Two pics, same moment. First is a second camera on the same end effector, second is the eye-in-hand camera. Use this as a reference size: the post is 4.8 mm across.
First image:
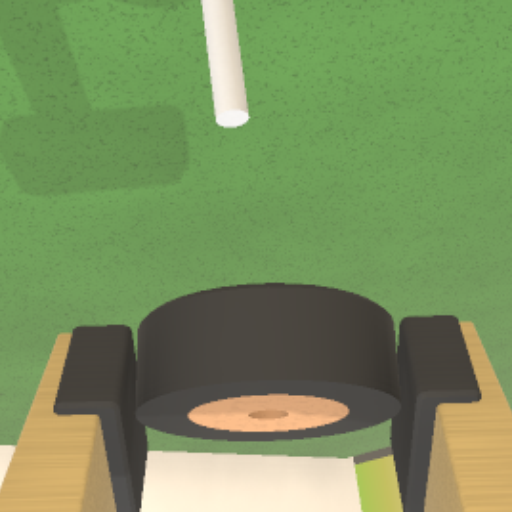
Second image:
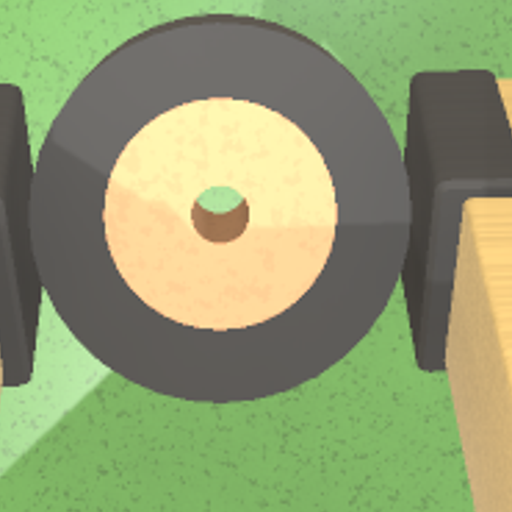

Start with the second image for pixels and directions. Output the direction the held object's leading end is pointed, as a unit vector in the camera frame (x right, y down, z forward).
[-0.02, -0.05, 1.00]
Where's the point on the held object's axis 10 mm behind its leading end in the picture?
(220, 210)
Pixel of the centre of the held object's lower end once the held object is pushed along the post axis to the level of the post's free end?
(243, 136)
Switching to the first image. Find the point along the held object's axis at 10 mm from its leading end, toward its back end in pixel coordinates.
(268, 401)
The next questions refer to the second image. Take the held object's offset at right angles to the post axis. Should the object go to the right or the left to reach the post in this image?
The right
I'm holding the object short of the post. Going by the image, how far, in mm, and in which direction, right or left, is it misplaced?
1 mm, left
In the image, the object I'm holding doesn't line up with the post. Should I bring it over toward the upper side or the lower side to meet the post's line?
lower
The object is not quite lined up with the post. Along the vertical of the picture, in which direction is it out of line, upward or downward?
Upward
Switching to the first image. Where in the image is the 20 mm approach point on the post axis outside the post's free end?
(248, 246)
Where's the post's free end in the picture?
(232, 118)
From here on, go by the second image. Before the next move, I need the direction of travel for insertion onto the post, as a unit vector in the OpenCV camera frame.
[0.08, -0.04, 1.00]
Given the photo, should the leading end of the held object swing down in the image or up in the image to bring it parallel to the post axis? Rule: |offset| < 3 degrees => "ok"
ok
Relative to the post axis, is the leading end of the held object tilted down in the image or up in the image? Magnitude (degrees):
Up, 0.9 degrees
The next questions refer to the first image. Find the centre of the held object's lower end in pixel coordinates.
(266, 327)
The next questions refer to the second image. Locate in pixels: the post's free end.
(251, 147)
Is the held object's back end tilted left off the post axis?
No
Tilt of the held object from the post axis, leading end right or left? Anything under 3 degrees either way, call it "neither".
Left
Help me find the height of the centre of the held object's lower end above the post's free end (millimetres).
31 mm
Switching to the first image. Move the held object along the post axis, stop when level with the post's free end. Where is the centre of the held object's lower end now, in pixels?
(239, 122)
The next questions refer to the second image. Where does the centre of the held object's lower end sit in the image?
(219, 186)
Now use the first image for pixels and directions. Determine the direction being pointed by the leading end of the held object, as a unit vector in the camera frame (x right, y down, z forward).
[-0.03, -0.92, 0.39]
